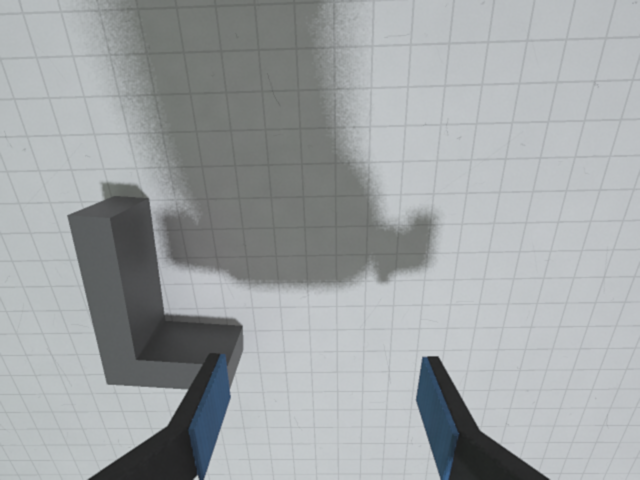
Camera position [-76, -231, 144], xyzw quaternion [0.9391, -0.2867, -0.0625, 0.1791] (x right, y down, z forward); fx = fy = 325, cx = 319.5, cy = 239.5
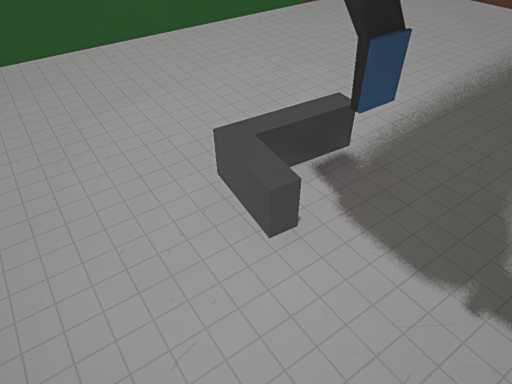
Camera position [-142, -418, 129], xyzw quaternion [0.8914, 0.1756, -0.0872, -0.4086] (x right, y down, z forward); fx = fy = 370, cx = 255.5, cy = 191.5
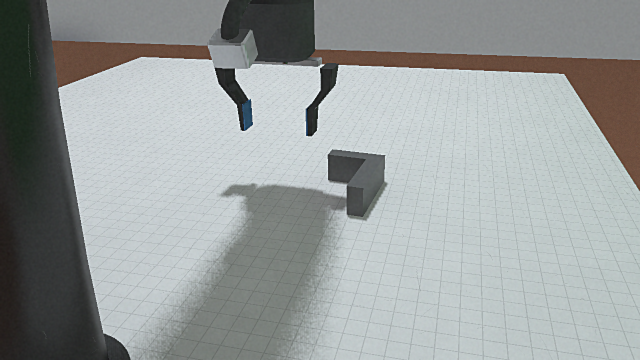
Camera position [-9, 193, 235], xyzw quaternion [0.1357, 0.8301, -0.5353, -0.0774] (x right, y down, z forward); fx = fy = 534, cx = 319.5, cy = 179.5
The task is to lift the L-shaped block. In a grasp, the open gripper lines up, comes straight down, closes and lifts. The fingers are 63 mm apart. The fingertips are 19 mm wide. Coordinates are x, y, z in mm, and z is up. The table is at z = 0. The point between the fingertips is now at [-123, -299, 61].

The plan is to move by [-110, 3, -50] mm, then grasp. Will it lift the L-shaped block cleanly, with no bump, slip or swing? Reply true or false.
false

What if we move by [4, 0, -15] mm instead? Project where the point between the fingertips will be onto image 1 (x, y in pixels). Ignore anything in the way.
[332, 342]

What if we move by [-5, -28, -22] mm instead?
[350, 385]

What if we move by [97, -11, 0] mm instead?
[637, 253]

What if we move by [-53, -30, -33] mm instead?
[267, 411]
